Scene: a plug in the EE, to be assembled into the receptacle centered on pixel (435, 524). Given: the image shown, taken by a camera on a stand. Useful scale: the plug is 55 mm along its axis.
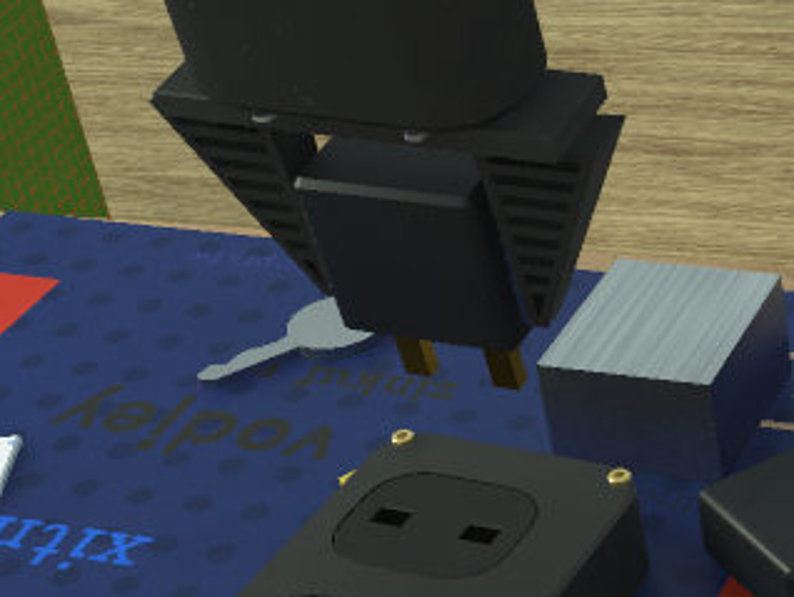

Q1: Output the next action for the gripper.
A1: Swing the plug's top 4° right and 5° to the far side, pivoting on its tip. Move the plug 13.6 mm left and 21.1 mm to the near side. Then guide it straight in.
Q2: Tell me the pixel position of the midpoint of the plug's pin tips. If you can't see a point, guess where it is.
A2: [467, 377]
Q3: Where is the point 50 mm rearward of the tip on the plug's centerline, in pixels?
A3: [405, 187]
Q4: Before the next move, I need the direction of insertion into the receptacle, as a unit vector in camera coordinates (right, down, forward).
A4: [0.08, 0.79, 0.60]
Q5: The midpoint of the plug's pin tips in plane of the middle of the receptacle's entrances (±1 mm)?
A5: No
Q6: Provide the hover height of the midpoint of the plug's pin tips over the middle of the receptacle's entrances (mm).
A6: 21.2 mm
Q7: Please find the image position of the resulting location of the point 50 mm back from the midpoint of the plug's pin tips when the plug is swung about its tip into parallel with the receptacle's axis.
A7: [422, 172]
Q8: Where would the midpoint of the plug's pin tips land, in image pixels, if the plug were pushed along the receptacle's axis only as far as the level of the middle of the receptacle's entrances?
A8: [484, 457]
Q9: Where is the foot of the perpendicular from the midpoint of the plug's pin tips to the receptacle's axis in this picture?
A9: [415, 443]
